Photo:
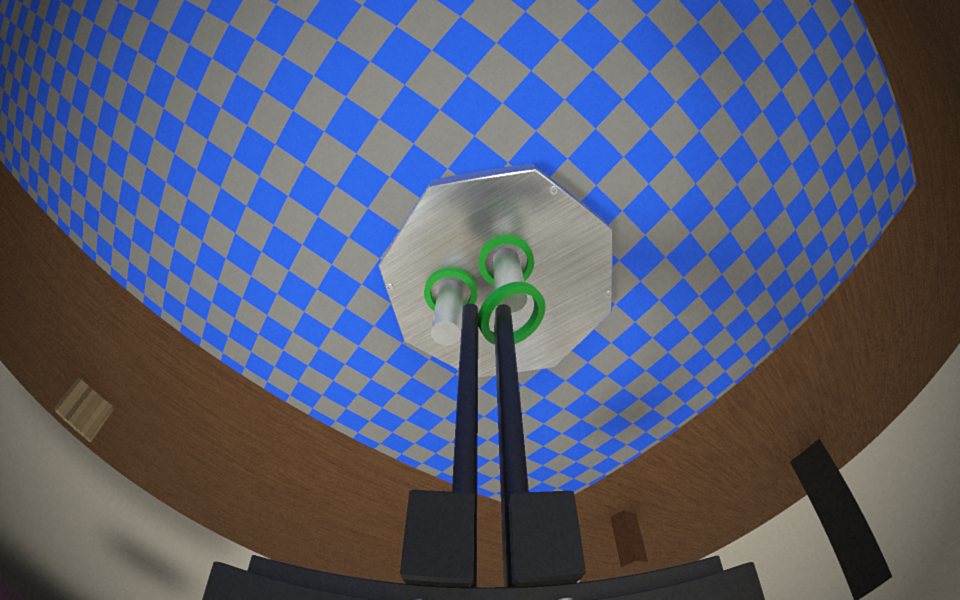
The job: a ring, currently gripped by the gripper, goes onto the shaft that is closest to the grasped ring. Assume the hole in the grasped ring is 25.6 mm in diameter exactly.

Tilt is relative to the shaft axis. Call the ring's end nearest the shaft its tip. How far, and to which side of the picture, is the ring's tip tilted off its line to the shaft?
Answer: 21° to the left
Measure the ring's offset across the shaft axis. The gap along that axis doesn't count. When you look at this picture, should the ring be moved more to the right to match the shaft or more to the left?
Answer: right
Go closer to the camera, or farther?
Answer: Farther.
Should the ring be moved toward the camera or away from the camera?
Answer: away from the camera
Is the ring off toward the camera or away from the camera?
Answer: toward the camera
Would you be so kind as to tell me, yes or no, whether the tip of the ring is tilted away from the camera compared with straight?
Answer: No
